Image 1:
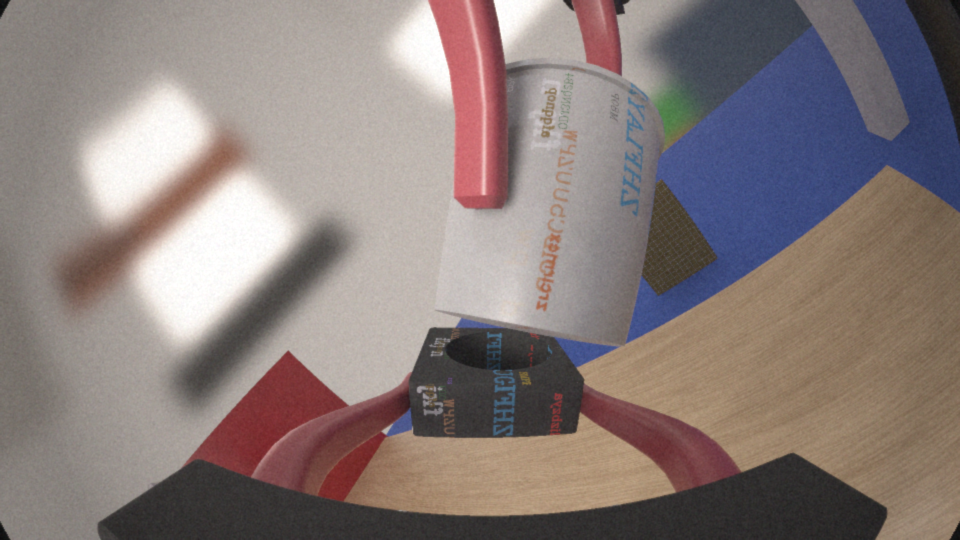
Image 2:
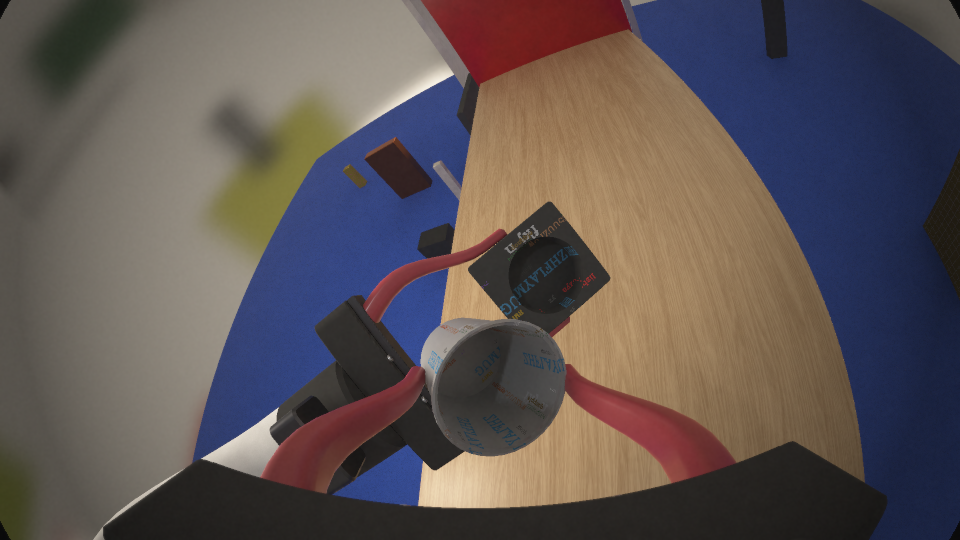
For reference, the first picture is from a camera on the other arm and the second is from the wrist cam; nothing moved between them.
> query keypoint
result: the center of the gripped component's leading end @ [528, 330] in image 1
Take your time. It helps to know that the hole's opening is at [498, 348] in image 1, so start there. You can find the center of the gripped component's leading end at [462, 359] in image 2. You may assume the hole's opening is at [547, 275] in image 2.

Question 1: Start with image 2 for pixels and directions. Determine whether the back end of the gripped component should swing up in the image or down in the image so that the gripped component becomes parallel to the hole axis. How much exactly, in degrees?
Down, 2 deg
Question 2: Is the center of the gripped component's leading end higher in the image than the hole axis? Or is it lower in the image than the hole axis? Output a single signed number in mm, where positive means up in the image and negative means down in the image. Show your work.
Leading end at [462, 359], hole at [547, 275]
Gap along the axis ≈ 30.3 mm
Pushed straight in, it lands at [464, 345]
Its miss has a component of 70.4 px down in the image
Scale that way ≈ 1.58 px/mm
Offset = 70.4 / 1.58 = 44.6 mm
=> -44.6
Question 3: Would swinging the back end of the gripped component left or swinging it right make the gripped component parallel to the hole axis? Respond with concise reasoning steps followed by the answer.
Leading end at [462, 359]
50 mm back along its center line: [499, 387]
If it were straight, that would be at [455, 394]
The difference has a component of 43.8 px right
At about 2.47 px/mm, that's 43.8 / 2.47 = 17.7 mm
Its back end leans asin(17.7 / 50) = 21° that way, so its leading end points left
=> Left
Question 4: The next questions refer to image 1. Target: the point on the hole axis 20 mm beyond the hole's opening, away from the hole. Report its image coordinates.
[499, 305]
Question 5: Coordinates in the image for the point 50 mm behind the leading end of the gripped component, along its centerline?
[559, 149]
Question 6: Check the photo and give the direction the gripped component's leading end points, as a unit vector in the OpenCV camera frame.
[-0.21, 0.96, -0.17]
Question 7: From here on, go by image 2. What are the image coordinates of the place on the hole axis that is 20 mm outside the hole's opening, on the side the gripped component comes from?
[553, 276]
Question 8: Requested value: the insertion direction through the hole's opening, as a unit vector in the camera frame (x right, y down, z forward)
[0.00, -0.02, 1.00]
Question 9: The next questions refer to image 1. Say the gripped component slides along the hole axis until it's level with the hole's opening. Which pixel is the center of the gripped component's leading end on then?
[522, 434]
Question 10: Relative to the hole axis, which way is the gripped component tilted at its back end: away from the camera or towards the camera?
Away
